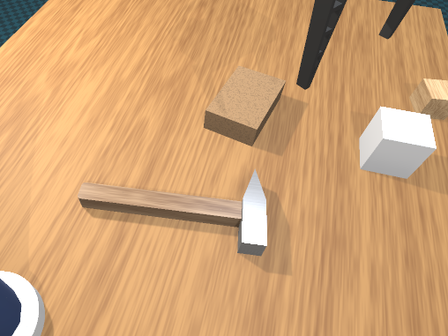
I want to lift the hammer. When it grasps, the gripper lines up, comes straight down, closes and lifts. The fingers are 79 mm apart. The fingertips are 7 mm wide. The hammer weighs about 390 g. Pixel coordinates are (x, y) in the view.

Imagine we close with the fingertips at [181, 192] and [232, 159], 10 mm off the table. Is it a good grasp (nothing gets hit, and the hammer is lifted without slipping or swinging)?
No.
